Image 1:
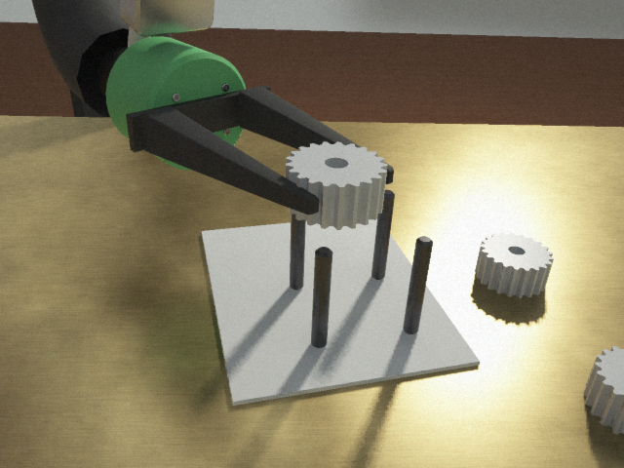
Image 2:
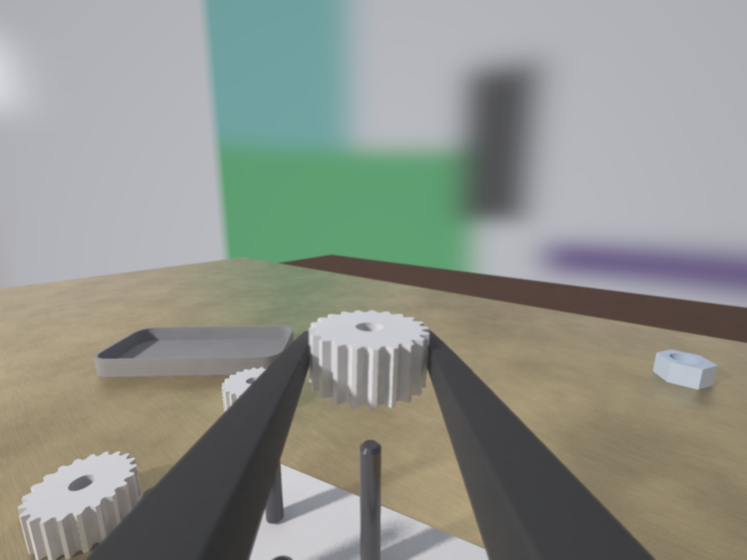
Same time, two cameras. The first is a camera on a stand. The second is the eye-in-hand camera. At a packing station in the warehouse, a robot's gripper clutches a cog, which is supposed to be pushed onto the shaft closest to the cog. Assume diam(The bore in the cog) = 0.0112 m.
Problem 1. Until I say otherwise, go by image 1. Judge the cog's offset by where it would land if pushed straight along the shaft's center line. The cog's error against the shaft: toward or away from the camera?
Toward

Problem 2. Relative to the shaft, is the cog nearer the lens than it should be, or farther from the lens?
Nearer

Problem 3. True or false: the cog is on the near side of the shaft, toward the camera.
True

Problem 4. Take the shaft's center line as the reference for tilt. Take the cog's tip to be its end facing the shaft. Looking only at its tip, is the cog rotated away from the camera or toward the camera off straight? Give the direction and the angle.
Away from the camera, 2°

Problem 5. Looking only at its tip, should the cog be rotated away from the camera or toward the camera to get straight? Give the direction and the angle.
Toward the camera, 2°

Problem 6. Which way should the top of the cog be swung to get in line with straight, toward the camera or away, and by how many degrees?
Away from the camera, 2°

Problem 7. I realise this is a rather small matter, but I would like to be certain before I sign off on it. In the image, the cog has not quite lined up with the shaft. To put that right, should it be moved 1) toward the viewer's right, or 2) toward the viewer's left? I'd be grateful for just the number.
2

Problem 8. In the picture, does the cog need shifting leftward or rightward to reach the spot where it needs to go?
It needs shifting leftward.
